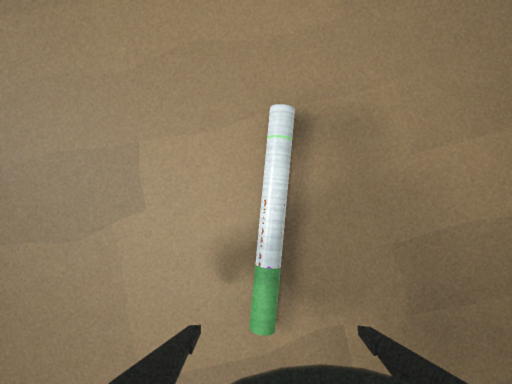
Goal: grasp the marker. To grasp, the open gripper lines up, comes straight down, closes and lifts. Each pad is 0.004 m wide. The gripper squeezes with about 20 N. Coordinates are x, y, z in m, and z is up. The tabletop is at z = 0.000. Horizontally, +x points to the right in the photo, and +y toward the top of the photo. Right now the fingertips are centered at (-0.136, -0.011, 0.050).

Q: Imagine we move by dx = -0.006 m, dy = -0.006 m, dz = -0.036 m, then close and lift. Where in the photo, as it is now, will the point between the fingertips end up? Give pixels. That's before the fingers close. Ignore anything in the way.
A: (265, 313)

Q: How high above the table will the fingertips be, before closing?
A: 0.014 m

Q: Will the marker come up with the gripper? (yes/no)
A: no

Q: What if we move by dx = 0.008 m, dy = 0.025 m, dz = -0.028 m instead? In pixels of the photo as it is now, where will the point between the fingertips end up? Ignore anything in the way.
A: (289, 262)

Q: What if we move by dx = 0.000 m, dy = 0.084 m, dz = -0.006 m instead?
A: (277, 156)

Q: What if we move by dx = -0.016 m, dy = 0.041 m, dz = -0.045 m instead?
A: (248, 232)

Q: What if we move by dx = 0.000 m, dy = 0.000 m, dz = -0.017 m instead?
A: (276, 314)
